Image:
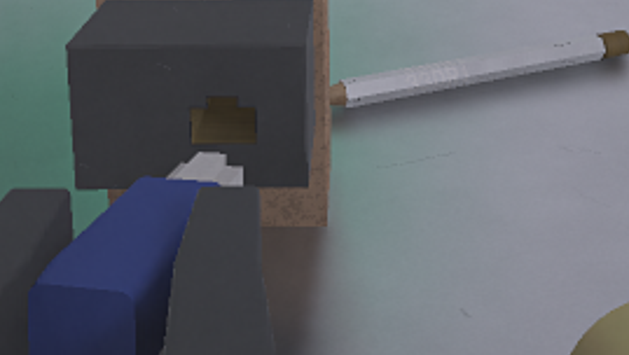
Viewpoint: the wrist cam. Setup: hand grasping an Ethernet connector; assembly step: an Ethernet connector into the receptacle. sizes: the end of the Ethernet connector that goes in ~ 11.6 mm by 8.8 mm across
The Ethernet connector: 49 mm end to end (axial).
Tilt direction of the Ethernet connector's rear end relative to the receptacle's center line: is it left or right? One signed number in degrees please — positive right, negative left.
-12
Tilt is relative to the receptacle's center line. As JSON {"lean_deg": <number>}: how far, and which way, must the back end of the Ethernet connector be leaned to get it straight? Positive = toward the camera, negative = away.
{"lean_deg": -2}
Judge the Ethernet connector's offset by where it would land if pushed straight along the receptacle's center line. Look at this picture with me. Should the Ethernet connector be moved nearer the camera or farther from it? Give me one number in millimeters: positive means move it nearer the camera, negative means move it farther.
+4.6 mm
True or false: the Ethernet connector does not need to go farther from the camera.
True
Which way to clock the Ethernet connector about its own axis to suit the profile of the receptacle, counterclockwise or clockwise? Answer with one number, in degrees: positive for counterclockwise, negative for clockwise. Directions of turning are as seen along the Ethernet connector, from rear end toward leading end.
0
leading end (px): [212, 182]
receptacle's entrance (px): [223, 125]
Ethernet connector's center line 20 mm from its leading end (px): [169, 231]
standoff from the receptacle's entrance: 13.0 mm
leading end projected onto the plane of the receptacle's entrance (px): [223, 148]
